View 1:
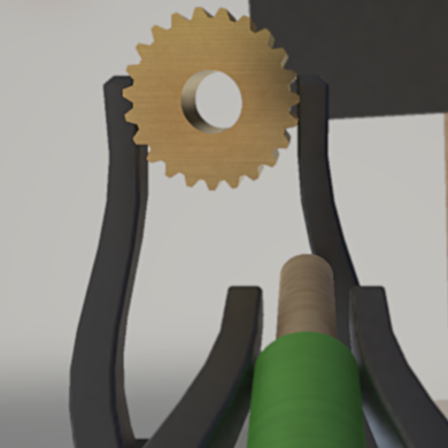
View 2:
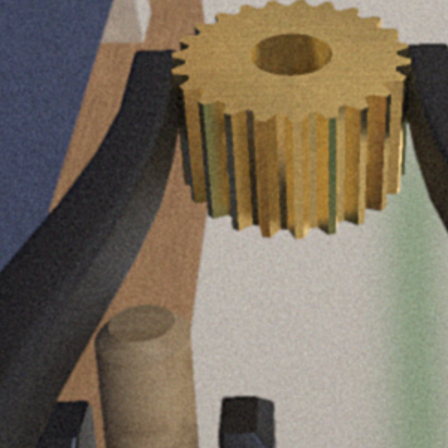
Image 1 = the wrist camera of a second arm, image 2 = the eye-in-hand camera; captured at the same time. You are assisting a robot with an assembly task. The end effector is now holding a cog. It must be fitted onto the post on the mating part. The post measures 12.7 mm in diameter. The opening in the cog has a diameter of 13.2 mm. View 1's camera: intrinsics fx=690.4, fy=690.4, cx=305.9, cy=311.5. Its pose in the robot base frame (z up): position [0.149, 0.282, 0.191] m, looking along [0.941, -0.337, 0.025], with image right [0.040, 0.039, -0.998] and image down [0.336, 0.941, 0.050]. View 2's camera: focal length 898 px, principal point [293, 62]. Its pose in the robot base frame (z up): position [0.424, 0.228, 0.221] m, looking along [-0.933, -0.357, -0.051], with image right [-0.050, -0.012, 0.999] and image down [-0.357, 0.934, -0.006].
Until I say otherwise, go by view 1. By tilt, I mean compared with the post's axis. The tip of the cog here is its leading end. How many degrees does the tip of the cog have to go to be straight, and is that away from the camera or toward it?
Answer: 14.1°, away from the camera

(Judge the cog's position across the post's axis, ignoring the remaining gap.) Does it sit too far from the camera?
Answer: No.
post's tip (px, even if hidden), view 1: [306, 273]
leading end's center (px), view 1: [211, 102]
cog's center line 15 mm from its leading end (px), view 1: [219, 100]
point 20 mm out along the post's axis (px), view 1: [306, 236]
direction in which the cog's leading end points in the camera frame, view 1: [0.01, 0.31, -0.95]
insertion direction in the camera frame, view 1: [0.00, 0.54, -0.84]
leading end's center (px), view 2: [293, 163]
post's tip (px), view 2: [141, 322]
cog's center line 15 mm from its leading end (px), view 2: [291, 90]
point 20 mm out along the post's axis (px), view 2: [129, 184]
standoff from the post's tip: 5.1 mm
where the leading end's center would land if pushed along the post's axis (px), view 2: [294, 190]
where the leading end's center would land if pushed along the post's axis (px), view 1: [208, 109]

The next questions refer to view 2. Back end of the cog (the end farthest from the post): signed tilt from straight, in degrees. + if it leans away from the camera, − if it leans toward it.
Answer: -14.2°
